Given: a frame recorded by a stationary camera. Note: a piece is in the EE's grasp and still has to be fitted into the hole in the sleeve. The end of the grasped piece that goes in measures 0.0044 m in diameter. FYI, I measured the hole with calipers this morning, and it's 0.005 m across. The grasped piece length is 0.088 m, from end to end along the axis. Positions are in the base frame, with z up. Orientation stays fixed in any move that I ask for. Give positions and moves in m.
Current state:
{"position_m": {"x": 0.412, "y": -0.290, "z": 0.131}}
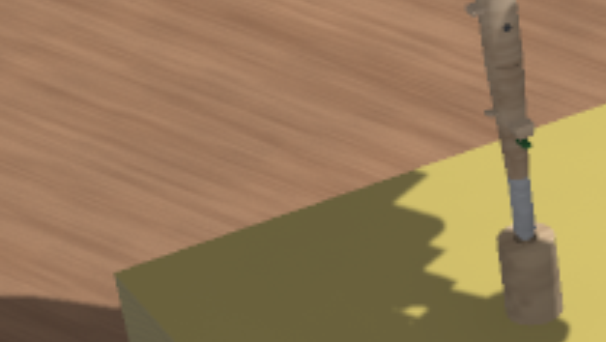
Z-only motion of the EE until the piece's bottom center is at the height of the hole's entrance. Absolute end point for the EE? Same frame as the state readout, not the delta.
{"x": 0.412, "y": -0.290, "z": 0.131}
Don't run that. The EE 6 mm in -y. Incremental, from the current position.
{"x": 0.000, "y": -0.006, "z": 0.000}
